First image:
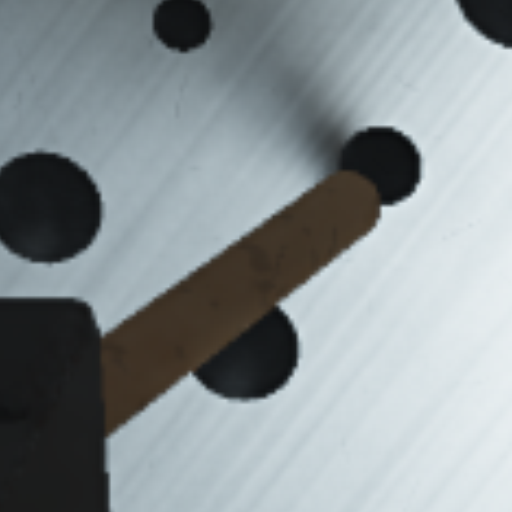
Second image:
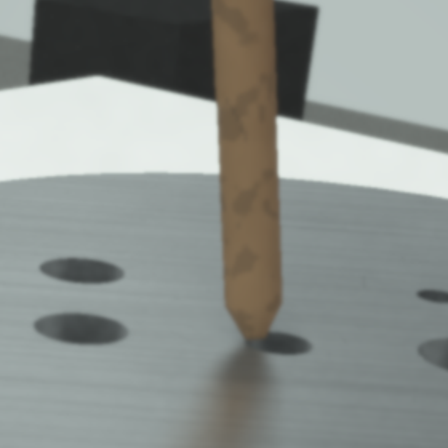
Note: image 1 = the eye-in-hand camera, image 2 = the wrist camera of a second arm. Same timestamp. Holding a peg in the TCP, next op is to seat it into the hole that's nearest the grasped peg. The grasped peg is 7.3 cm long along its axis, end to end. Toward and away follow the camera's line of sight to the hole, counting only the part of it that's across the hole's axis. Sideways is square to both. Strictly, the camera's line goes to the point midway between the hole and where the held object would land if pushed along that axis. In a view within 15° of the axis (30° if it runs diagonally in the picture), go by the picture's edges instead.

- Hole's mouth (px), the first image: (380, 166)
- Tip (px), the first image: (365, 192)
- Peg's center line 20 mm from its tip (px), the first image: (250, 277)
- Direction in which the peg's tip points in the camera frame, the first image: [0.25, -0.21, 0.95]
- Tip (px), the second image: (254, 338)
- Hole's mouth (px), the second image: (278, 343)
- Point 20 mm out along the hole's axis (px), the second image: (310, 130)
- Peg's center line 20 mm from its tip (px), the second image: (246, 120)
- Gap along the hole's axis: 0 mm
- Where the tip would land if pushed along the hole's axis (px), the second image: (254, 342)
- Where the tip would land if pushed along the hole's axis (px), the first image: (365, 190)
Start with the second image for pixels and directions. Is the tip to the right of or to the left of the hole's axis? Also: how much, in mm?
2 mm left
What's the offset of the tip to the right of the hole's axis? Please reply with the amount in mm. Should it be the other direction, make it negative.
-2
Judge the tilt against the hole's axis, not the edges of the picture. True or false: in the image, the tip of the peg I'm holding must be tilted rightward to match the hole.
False
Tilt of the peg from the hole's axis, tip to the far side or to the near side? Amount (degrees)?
10° to the near side
